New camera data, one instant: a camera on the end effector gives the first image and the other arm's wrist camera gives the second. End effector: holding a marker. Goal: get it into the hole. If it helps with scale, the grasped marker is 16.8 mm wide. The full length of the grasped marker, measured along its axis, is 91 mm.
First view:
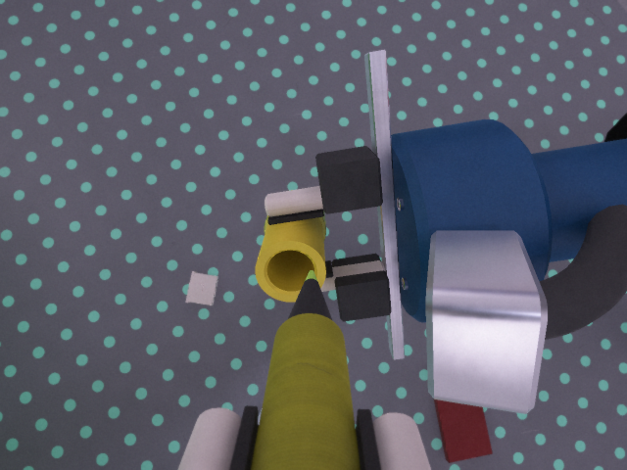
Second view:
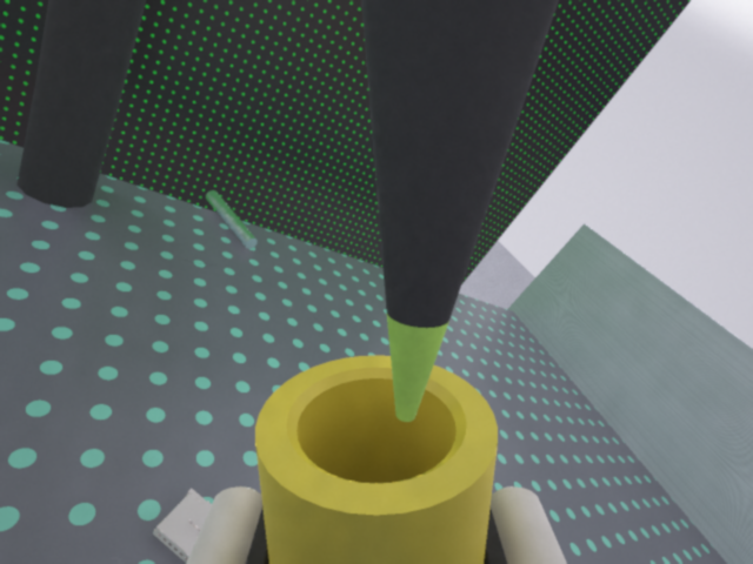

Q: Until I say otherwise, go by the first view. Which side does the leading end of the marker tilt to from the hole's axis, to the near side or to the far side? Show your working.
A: If it were straight, the marker would be seen about 31° from end-on
It's seen about 26° from end-on
Its tail end leans 31 - 26 = 5° to the near side, so its leading end points to the far side
=> Far side
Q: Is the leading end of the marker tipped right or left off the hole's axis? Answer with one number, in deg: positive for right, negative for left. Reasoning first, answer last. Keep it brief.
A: Leading end at (311, 272)
50 mm back along its center line: (308, 378)
If it were straight, that would be at (311, 392)
The difference has a component of 4.0 px left
At about 4.76 px/mm, that's 4.0 / 4.76 = 0.8 mm
Its tail end leans asin(0.8 / 50) = 1° that way, so its leading end points right
=> 1
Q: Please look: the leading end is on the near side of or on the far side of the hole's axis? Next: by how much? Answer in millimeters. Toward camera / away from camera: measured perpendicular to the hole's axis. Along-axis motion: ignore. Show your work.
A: The first view: leading end at (311, 272), hole at (290, 272)
The second view: leading end at (405, 415), hole at (376, 413)
Let g be the gap along the axis, d the offset away from the first view's camera, and s the offset to the right in the first view
s ≈ 7.4 mm
In the first view it looks -0.9 mm out along the axis: 0.51 g + 0.86 d - 0.05 s = -0.9
In the second view it looks -0.1 mm out along the axis: 0.8 g + 0.13 d - 0.59 s = -0.1
Solving: g = 6.0 mm, d = -4.2 mm
=> 4.2 mm to the near side
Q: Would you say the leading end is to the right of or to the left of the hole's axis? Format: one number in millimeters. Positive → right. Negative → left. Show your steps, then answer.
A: Leading end at (311, 272), hole at (290, 272)
Gap along the axis ≈ 6.0 mm
Pushed straight in, it lands at (311, 263)
Its miss has a component of 20.3 px right
Scale that way ≈ 2.76 px/mm
Offset = 20.3 / 2.76 = 7.4 mm
=> 7.4
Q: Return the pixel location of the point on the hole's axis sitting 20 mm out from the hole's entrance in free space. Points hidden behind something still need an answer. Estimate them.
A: (287, 305)
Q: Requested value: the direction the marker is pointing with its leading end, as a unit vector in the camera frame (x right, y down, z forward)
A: [0.01, -0.34, 0.94]
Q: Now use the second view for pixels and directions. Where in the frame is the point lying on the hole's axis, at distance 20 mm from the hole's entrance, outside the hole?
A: (376, 236)
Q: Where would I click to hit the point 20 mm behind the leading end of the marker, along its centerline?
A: (434, 181)
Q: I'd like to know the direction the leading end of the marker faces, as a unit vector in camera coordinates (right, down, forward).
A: [-0.08, 0.94, 0.33]
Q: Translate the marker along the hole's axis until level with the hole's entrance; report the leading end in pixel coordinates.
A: (404, 469)
